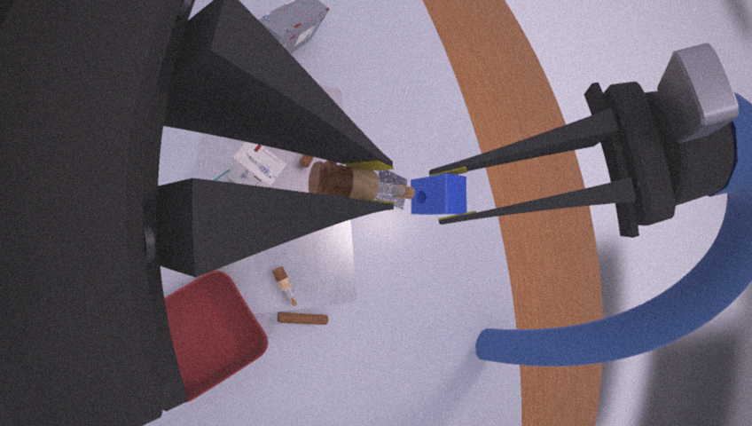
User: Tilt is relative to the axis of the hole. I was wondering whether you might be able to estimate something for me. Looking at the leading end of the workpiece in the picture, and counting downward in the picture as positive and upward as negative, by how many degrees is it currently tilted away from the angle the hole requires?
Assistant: +4°
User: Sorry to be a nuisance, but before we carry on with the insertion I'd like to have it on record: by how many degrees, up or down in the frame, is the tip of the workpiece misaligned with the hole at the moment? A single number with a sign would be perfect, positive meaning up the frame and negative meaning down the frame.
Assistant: -4°
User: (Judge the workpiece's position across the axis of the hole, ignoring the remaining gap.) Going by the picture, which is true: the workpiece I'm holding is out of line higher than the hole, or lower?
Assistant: higher
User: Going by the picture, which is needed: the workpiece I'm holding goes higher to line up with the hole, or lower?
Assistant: lower
